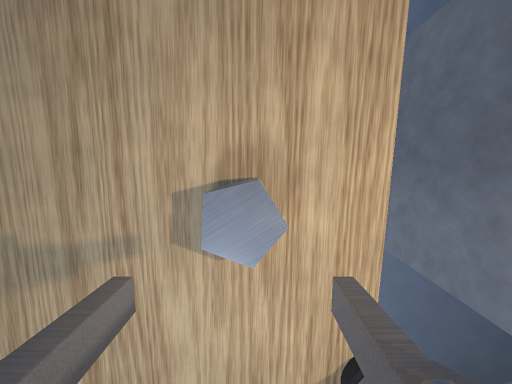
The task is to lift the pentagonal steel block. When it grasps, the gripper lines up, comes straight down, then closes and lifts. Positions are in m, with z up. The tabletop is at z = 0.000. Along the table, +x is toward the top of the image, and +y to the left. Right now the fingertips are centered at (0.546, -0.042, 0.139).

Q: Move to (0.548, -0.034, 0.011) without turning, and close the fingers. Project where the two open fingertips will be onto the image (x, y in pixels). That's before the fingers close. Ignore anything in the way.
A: (196, 216) and (280, 216)

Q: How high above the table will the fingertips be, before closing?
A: 0.011 m

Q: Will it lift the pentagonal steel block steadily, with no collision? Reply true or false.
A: false

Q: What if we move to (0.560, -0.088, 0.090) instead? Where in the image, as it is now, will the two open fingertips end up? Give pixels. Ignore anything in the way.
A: (246, 228) and (378, 228)

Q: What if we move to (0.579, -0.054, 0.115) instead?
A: (177, 208) and (342, 208)
